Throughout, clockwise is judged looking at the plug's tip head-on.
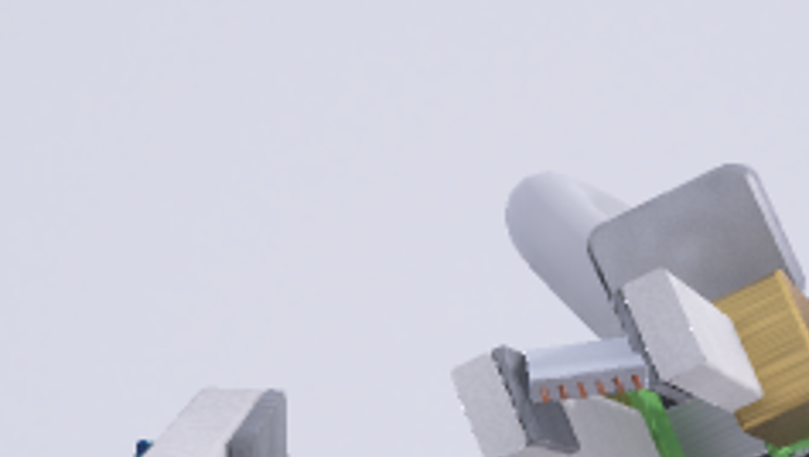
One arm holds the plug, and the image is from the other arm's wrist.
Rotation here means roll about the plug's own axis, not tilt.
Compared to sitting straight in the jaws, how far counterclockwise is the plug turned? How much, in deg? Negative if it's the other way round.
-20
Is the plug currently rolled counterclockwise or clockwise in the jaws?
Clockwise
